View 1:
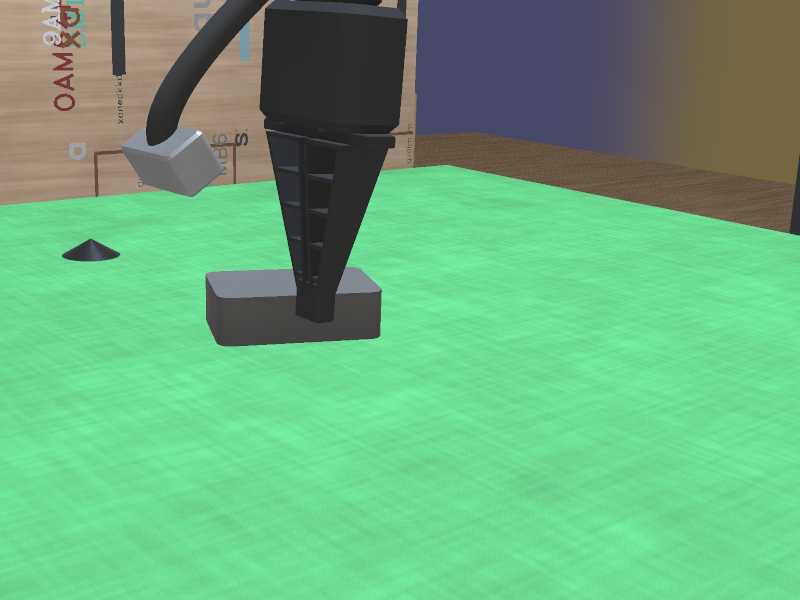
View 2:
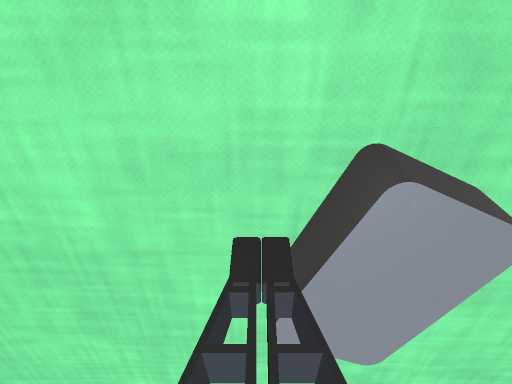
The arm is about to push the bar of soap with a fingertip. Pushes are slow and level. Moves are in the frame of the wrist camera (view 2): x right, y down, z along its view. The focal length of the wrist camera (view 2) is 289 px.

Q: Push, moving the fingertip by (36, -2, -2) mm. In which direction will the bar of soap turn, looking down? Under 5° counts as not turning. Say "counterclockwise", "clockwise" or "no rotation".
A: clockwise

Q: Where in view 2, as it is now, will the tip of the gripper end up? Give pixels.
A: (359, 241)

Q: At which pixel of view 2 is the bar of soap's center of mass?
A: (371, 269)

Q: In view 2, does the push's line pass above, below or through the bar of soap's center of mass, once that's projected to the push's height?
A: Above it

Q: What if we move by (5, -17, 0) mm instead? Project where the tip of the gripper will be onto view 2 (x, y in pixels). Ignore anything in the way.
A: (274, 200)

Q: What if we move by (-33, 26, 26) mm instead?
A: (188, 292)
